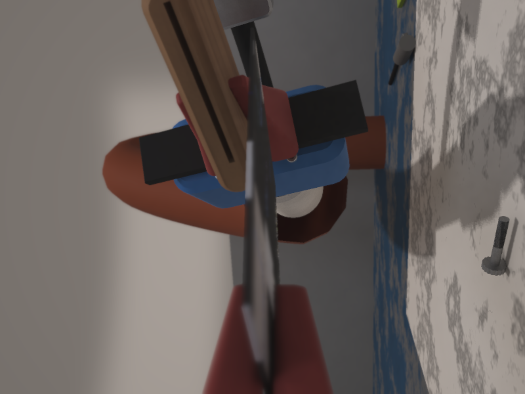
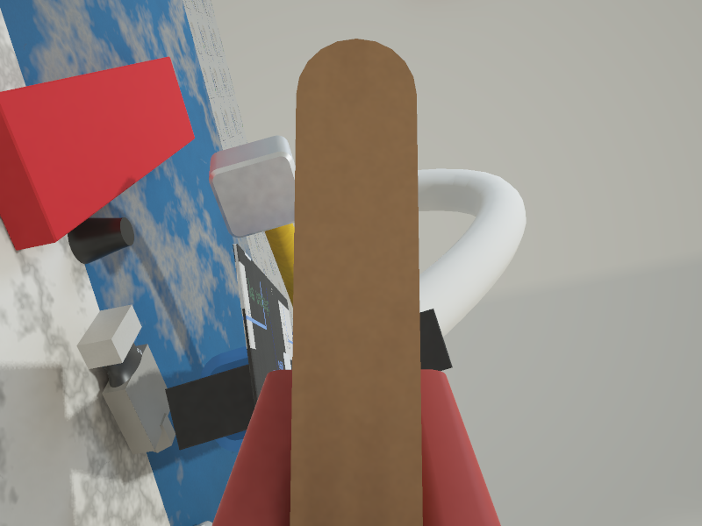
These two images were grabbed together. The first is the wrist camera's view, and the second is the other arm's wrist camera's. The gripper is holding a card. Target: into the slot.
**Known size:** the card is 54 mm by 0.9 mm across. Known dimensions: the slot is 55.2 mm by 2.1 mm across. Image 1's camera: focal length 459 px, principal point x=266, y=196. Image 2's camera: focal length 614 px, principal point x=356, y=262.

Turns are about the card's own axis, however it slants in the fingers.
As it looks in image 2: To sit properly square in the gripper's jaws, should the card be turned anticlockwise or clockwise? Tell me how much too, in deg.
Anticlockwise, 7°
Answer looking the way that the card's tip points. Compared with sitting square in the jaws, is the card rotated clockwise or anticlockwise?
Anticlockwise
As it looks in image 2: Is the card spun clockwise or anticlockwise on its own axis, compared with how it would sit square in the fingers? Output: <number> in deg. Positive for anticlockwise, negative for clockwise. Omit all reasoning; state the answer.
-7
